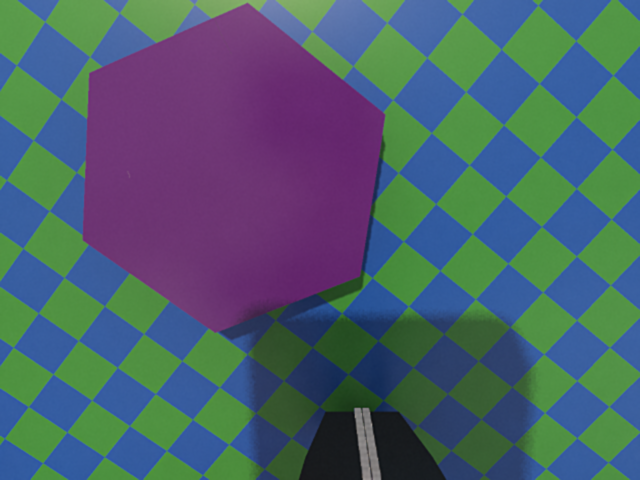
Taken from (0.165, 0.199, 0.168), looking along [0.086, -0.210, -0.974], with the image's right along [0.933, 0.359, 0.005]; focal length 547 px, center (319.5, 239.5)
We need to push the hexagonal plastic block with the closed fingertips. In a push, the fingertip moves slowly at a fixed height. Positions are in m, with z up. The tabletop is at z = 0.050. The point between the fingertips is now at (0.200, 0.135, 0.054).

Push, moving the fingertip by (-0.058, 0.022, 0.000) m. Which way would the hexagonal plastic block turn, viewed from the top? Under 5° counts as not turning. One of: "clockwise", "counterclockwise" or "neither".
clockwise

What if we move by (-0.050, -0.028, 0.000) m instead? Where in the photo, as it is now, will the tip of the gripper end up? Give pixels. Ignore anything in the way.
(117, 463)

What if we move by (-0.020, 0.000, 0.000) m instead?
(281, 403)
